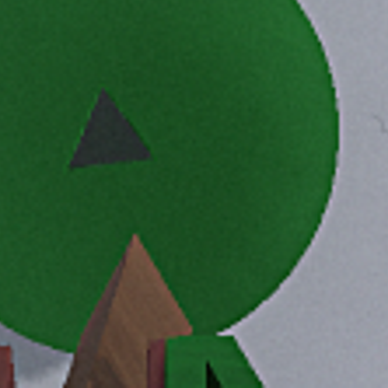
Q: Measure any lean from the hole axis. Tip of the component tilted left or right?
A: Right
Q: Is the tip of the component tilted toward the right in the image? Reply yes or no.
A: yes
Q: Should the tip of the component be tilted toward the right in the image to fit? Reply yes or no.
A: no
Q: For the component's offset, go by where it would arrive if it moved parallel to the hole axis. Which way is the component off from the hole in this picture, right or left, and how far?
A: Right, 6.4 mm
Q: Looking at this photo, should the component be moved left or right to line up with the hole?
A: It should be moved left.
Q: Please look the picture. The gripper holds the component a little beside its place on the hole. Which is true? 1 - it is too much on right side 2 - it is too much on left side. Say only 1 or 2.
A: 1
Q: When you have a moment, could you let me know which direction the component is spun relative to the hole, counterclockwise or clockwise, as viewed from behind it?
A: Clockwise
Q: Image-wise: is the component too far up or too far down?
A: Too far up
